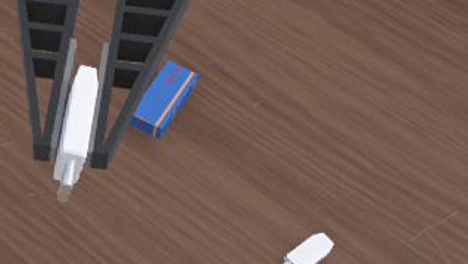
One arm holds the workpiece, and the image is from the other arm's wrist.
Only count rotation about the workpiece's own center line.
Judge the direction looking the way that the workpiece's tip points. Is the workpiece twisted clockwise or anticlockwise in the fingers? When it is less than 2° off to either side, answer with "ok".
anticlockwise
